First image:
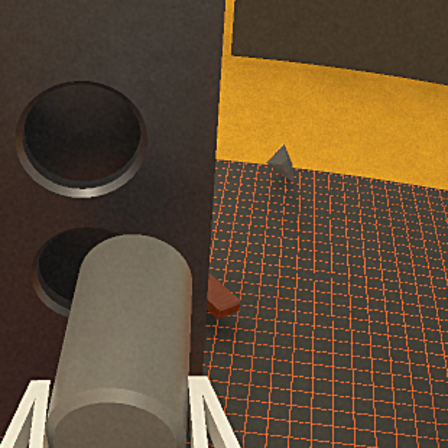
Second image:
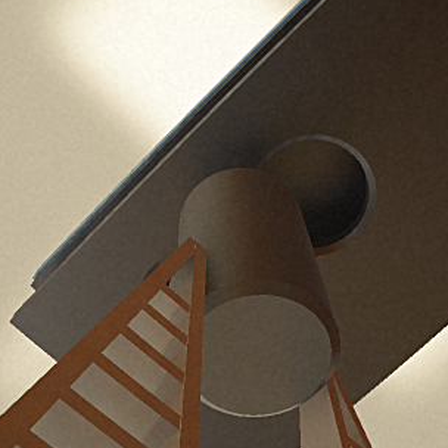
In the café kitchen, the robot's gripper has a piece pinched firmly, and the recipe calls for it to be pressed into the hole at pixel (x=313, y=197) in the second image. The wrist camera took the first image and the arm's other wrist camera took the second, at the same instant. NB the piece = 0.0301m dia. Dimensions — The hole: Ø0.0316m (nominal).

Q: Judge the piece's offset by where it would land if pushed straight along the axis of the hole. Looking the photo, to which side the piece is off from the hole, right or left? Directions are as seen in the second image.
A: Left

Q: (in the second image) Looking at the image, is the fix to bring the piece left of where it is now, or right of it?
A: The fix is to bring it right.

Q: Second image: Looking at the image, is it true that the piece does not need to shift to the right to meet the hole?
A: No

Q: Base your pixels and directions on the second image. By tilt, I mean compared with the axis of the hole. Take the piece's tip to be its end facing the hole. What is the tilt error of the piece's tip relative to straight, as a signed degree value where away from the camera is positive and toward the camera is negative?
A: -4.2°

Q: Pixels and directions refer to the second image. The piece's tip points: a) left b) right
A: a

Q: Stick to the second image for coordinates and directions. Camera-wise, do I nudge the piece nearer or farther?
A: farther

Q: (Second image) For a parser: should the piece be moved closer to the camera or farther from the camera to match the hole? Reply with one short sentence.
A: It should be moved farther from the camera.
